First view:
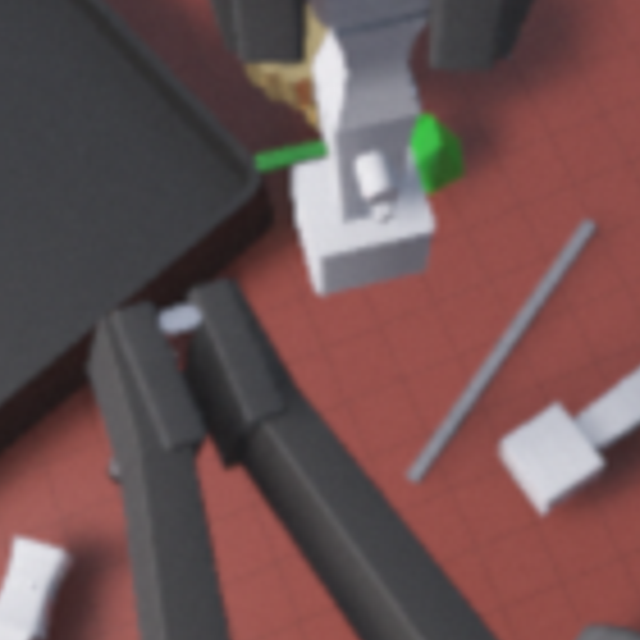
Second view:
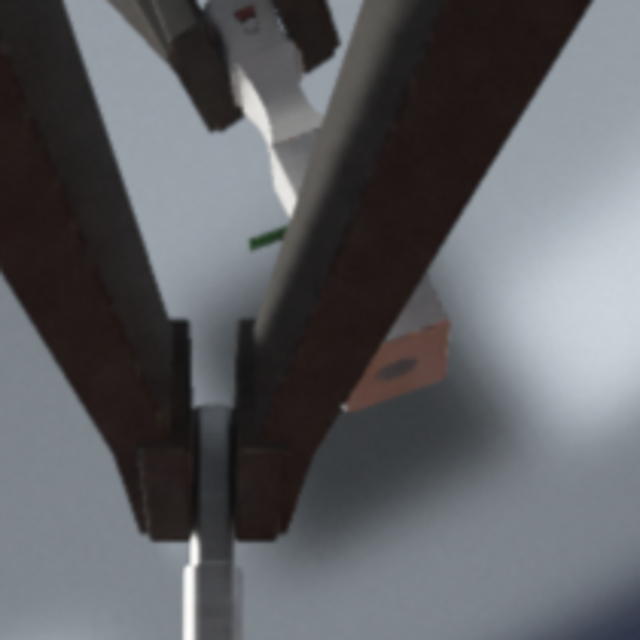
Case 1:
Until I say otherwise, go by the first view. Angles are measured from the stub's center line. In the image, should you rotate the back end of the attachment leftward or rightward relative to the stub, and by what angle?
Rightward, 11°
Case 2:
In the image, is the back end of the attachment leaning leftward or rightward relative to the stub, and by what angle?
Leftward, 11°
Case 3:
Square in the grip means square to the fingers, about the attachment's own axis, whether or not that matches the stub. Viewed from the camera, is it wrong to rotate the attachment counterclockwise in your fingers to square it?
Yes
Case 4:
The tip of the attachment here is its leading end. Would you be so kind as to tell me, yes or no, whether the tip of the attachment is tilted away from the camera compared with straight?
Yes
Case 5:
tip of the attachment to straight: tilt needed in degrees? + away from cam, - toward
-12°
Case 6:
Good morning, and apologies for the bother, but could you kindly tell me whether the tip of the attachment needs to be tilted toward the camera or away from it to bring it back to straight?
Toward
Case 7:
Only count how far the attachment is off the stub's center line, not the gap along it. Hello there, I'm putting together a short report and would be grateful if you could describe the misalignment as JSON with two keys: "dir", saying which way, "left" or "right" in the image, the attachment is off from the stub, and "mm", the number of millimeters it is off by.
{"dir": "right", "mm": 19.7}
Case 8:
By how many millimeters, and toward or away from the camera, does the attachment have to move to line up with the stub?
19.7 mm toward the camera.
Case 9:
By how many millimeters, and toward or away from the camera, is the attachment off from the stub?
19.7 mm away from the camera.
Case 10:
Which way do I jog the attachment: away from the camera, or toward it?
toward
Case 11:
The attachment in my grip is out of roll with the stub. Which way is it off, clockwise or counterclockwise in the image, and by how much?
Clockwise, by 10°.
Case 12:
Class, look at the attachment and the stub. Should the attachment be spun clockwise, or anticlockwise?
anticlockwise
